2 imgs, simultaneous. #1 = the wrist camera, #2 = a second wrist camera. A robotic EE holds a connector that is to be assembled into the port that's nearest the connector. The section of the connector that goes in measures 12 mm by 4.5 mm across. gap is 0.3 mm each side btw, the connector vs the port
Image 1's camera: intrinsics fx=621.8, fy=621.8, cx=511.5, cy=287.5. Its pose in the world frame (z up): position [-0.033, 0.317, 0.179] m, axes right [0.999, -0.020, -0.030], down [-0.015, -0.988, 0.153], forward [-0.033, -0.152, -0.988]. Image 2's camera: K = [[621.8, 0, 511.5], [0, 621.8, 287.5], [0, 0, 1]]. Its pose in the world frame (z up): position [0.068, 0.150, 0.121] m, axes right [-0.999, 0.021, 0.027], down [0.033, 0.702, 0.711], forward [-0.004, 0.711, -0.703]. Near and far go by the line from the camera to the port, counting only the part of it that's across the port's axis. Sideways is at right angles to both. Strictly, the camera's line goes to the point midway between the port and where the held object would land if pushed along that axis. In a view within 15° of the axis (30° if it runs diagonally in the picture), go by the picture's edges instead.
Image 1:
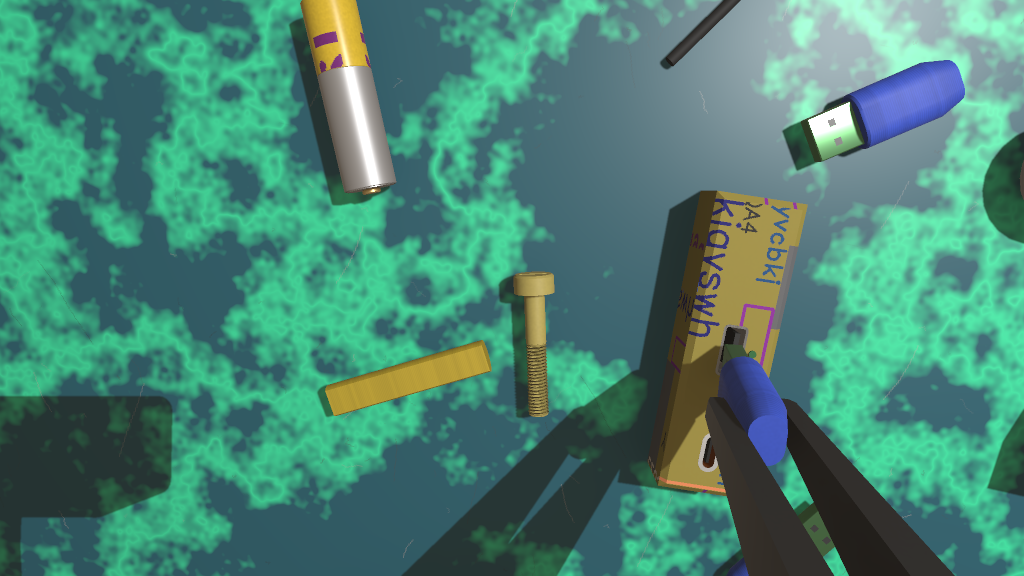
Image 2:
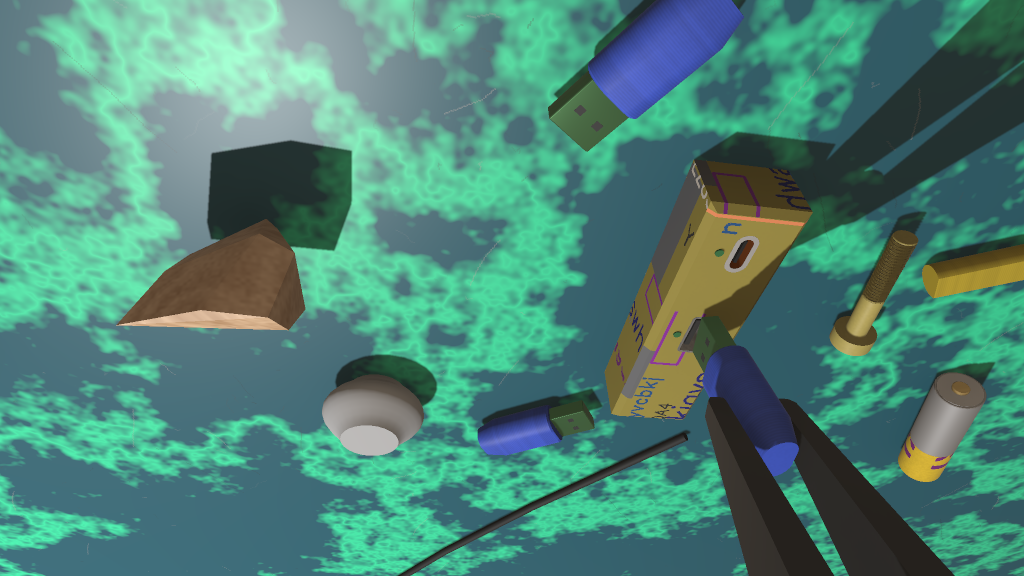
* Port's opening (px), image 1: (731, 351)
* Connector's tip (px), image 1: (730, 365)
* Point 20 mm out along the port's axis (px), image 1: (759, 373)
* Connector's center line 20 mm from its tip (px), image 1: (747, 399)
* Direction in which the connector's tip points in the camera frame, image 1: [0.15, -0.27, 0.95]
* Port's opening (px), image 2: (696, 335)
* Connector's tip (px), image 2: (704, 333)
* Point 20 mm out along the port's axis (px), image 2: (716, 399)
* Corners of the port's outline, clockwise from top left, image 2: (695, 318), (715, 320), (697, 351), (679, 349)
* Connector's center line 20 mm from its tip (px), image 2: (738, 392)
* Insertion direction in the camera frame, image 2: [-0.03, -0.71, 0.70]
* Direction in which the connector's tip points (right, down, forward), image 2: [-0.14, -0.61, 0.78]
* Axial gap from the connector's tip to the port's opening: 2.3 mm
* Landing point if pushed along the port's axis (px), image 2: (702, 326)
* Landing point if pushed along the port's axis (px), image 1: (728, 363)
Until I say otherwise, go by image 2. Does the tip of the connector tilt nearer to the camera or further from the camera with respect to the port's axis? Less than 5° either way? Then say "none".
none
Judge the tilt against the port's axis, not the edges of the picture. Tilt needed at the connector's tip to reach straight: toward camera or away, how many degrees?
Toward, 4.0°
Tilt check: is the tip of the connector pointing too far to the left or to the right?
left
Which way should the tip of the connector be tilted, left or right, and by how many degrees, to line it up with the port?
Right, 9.0 degrees
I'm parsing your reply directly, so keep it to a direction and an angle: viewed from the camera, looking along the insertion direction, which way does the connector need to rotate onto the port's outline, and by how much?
clockwise 7.2°
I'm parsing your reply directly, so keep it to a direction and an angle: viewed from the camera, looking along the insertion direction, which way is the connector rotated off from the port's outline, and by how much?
counterclockwise 7.2°
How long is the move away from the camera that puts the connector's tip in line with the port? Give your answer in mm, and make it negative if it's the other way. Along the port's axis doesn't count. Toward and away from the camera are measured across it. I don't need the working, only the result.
2.7
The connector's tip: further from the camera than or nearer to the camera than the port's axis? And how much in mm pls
Nearer, 2.7 mm
